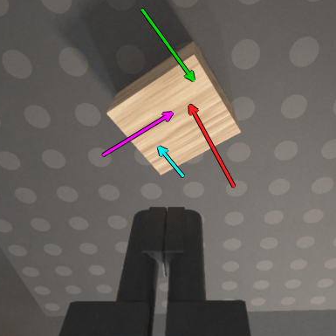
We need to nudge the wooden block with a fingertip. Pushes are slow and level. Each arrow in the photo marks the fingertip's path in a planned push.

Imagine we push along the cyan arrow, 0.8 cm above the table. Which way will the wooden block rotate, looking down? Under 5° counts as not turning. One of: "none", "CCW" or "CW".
CW
